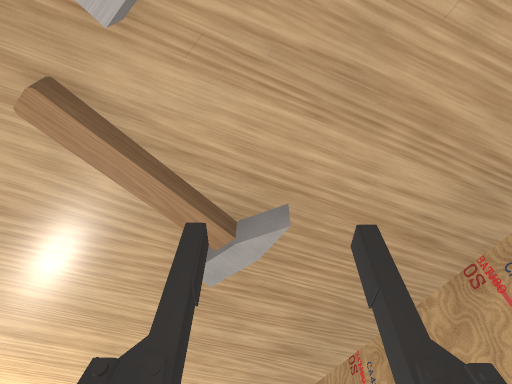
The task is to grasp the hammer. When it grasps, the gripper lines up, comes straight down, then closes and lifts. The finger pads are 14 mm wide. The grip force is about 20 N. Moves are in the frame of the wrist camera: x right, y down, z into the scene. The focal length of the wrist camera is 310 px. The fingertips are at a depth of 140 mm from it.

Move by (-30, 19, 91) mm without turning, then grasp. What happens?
It's held firmly, and lifts cleanly.

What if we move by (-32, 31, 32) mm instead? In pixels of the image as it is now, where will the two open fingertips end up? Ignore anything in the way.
(159, 280) and (277, 282)

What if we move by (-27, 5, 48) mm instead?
(176, 230) and (284, 232)
